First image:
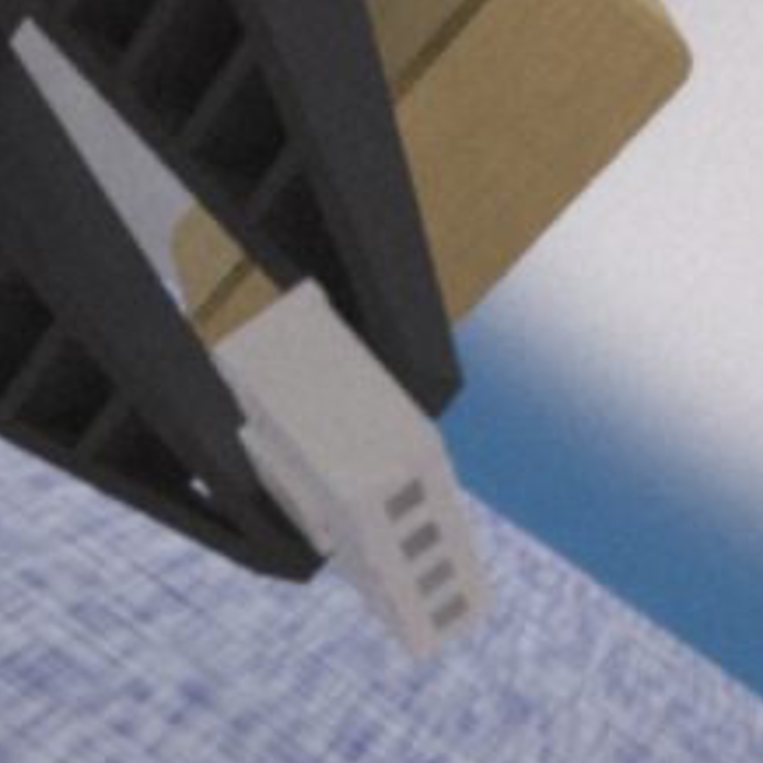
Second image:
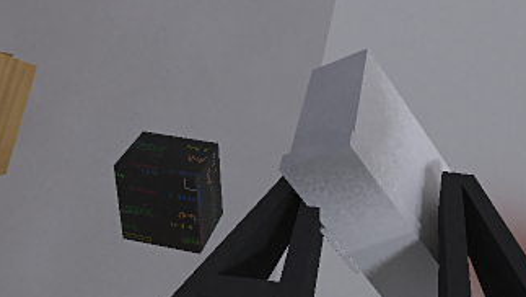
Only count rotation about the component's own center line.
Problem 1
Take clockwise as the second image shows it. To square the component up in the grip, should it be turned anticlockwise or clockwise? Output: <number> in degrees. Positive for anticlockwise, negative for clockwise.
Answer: -32
